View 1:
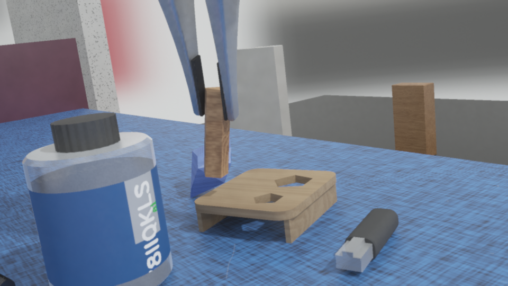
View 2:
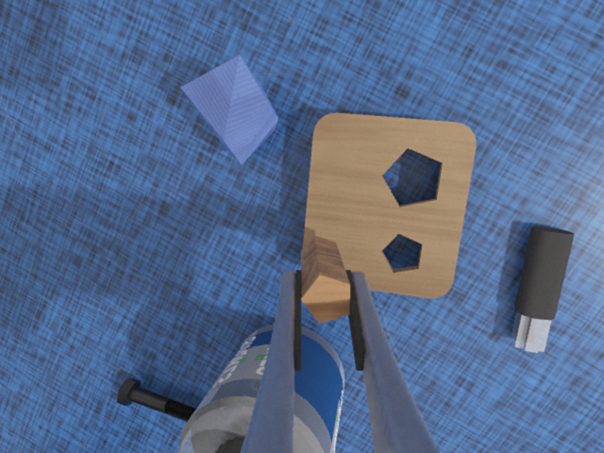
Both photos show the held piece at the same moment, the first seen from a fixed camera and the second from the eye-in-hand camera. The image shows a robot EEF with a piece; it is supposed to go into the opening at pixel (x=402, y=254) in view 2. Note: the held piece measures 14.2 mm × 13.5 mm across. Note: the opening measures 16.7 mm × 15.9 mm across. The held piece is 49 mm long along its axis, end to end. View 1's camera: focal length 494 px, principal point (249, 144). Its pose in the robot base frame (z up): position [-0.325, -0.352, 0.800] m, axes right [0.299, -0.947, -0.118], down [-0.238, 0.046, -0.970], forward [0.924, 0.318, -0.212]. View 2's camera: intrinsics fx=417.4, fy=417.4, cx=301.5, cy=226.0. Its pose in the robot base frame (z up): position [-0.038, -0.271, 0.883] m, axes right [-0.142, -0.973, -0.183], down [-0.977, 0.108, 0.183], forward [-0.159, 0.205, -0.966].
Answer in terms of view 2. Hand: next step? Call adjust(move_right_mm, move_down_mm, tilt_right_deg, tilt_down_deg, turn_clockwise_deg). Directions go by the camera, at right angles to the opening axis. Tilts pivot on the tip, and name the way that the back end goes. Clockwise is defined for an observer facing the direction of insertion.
adjust(32.1, 2.3, -11, -1, 5)
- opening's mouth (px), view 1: (267, 198)
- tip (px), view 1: (215, 173)
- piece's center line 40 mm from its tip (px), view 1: (216, 105)
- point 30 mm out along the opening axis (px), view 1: (261, 144)
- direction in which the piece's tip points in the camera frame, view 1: [-0.04, 0.95, 0.30]
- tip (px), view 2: (320, 252)
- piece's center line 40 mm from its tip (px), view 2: (326, 288)
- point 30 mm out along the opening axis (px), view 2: (407, 276)
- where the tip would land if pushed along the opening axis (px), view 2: (324, 245)
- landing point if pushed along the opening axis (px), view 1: (218, 194)
